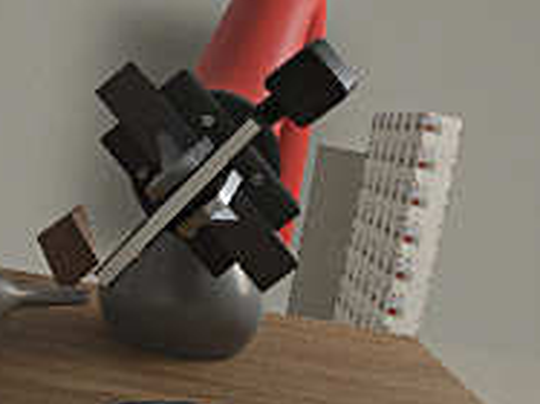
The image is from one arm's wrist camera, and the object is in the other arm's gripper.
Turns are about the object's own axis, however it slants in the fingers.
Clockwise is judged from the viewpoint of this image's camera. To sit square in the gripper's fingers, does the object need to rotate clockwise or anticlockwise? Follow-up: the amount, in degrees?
clockwise, 6.1°
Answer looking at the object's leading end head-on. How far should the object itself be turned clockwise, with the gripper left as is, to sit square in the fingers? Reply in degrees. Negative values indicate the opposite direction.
6.1
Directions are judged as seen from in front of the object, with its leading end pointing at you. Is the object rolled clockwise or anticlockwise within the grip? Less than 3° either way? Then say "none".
anticlockwise
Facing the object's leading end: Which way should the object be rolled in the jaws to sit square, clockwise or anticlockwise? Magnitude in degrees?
clockwise, 6.1°
